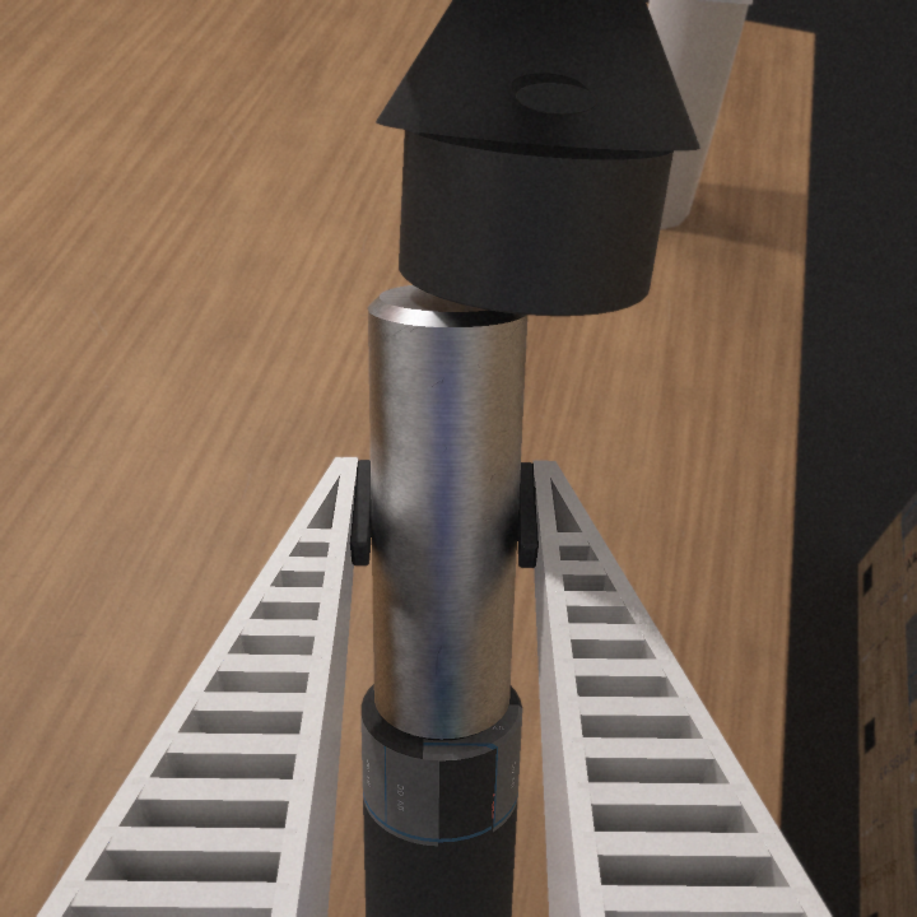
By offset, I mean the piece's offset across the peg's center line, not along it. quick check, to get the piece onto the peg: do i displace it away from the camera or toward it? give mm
toward the camera, 2 mm
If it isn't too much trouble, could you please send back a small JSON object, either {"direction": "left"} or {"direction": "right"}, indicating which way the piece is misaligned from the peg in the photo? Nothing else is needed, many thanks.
{"direction": "right"}
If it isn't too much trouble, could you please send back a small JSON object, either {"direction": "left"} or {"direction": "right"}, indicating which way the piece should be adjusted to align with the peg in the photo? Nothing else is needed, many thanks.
{"direction": "left"}
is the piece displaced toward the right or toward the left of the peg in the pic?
toward the right
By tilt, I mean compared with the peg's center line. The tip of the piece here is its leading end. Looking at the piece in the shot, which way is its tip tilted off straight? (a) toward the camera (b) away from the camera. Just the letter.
b
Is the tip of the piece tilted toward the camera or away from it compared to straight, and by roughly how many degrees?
Away from the camera, 6°
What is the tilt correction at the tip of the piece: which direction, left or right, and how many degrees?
Right, 3°
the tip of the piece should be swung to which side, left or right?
right
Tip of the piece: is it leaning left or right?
Left.
